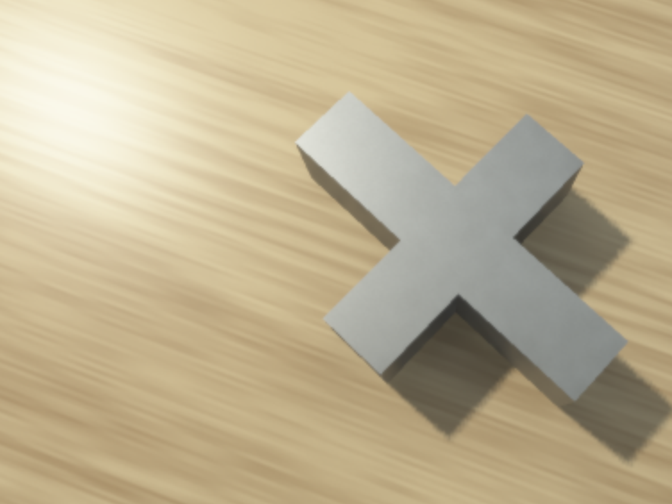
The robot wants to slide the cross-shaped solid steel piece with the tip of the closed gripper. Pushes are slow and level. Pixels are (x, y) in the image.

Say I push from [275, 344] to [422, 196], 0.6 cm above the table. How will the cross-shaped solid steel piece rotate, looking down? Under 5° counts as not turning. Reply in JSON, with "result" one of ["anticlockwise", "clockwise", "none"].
{"result": "clockwise"}
